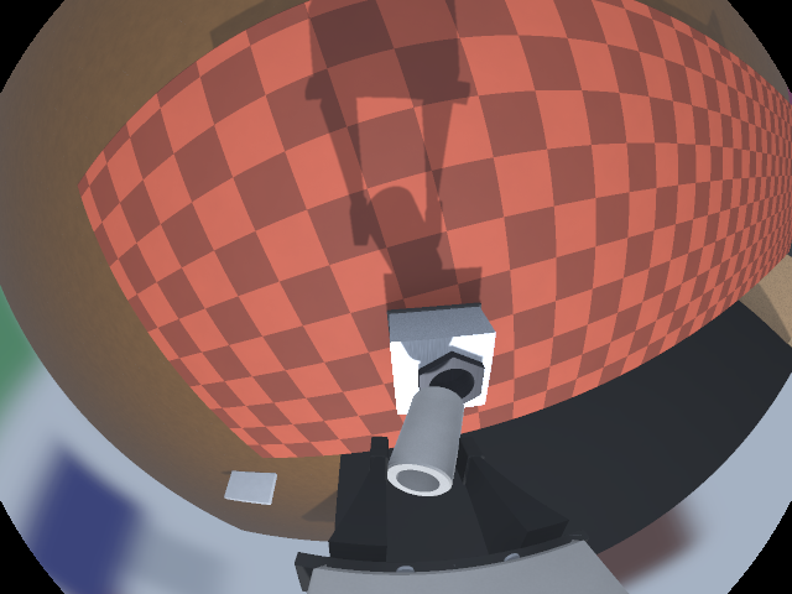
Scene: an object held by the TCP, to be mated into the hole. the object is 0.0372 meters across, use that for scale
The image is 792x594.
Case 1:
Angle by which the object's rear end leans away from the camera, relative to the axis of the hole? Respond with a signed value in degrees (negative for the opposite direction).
-7
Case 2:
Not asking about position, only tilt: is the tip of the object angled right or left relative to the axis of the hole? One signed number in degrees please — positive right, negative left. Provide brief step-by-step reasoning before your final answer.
Tip at [437, 406]
50 mm back along its center line: [422, 464]
If it were straight, that would be at [449, 467]
The difference has a component of 25.3 px left
At about 1.76 px/mm, that's 25.3 / 1.76 = 14.4 mm
Its rear end leans asin(14.4 / 50) = 17° that way, so its tip points right
Answer: 17
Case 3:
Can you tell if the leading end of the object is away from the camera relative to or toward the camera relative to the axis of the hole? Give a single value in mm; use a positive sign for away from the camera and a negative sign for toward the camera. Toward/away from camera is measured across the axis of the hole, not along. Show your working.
Tip at [437, 406], hole at [451, 386]
Gap along the axis ≈ 29.6 mm
Pushed straight in, it lands at [432, 379]
Its miss has a component of 12.0 px toward the camera
Scale that way ≈ 0.9 px/mm
Offset = 12.0 / 0.9 = 13.3 mm
Answer: -13.3
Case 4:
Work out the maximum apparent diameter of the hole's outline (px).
47
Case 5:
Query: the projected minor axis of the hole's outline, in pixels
32
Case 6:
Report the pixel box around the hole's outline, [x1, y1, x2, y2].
[428, 368, 474, 402]
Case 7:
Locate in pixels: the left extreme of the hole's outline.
[429, 392]
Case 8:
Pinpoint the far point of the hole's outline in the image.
[455, 401]
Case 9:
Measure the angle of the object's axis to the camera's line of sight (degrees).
45
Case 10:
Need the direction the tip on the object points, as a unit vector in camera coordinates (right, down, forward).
[0.28, -0.37, 0.89]
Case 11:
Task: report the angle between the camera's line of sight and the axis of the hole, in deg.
45
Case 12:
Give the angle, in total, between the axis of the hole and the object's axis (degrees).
18
